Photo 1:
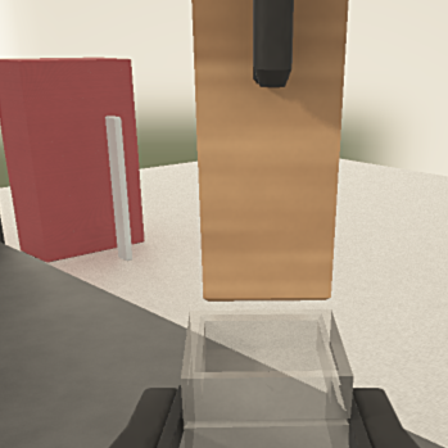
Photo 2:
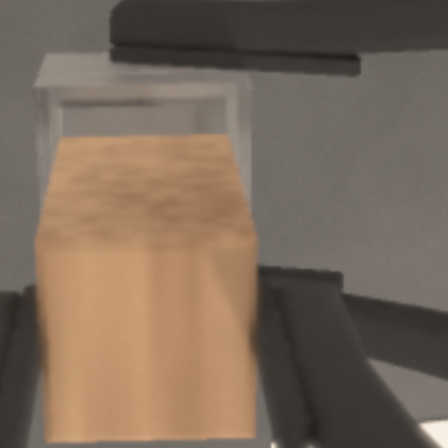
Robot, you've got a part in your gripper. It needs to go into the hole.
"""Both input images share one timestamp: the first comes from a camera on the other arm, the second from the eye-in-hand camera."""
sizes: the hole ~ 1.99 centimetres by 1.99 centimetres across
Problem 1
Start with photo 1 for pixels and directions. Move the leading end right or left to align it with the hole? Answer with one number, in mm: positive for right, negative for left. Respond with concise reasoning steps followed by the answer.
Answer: Leading end at (264, 280), hole at (264, 340)
Gap along the axis ≈ 10.3 mm
Pushed straight in, it lands at (264, 340)
Its miss has a component of 0.0 px left
Scale that way ≈ 6.13 px/mm
Offset = 0.0 / 6.13 = 0.0 mm
Final answer: 0.0
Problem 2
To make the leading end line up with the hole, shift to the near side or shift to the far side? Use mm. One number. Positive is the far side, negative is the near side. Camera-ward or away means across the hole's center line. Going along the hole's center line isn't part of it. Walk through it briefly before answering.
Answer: Photo 1: leading end at (264, 280), hole at (264, 340)
Photo 2: leading end at (145, 214), hole at (145, 190)
Let g be the gap along the axis, d the offset away from photo 1's camera, and s the offset to the right in photo 1
s ≈ 0.0 mm
In photo 1 it looks 9.3 mm out along the axis: 0.9 g + 0.43 d = 9.3
In photo 2 it looks 0.0 mm across the axis (right is positive): -1.0 d + 0.05 s = 0.0
Solving: g = 10.3 mm, d = 0.0 mm
Final answer: 0.0
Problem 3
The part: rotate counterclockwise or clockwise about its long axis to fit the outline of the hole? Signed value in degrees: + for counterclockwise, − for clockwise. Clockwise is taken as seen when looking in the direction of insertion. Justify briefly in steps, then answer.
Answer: Across its leading end, its midline runs from (210, 280) to (318, 280)
Matched to the hole, that would run from (210, 280) to (318, 280)
So it's rolled about 0°
Final answer: 0
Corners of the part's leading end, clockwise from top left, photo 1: (211, 263), (312, 262), (325, 300), (208, 301)
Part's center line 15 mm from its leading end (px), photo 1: (265, 182)
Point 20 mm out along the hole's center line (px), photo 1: (265, 218)
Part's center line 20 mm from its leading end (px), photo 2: (146, 272)
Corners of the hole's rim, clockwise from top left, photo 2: (58, 109), (228, 106), (228, 267), (65, 270)
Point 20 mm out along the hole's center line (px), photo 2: (146, 240)
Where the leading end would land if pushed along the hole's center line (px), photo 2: (145, 190)
